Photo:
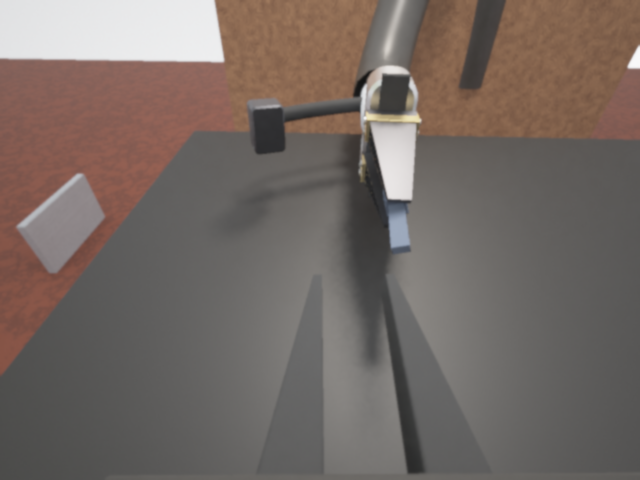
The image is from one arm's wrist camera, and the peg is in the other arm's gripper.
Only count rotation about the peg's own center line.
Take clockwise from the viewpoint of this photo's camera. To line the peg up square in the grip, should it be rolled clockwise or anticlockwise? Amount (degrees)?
clockwise, 17°
